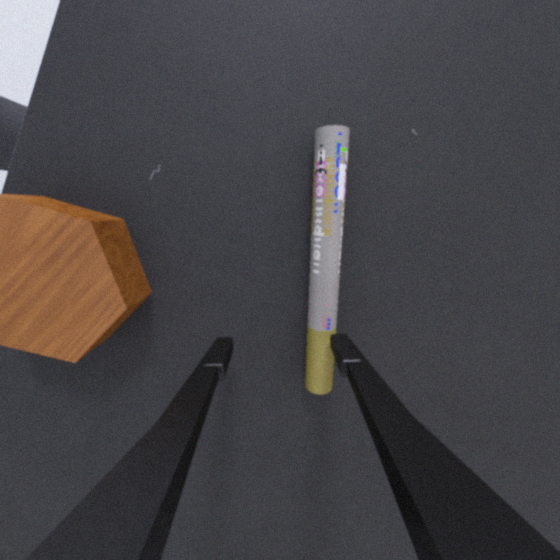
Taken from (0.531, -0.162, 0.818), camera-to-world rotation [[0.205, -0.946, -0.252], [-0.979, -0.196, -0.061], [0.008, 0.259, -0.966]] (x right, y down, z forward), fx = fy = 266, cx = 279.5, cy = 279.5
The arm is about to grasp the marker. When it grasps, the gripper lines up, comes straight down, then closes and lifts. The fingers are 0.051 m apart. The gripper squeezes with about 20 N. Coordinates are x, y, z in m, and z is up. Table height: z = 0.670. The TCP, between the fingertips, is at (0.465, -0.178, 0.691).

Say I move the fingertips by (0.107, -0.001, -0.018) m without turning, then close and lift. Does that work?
Yes.

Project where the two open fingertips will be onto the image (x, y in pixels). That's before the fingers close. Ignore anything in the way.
(276, 133) and (380, 130)

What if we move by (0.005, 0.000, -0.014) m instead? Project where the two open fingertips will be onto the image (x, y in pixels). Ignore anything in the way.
(238, 323) and (327, 321)

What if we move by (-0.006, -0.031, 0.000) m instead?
(287, 363) and (382, 360)
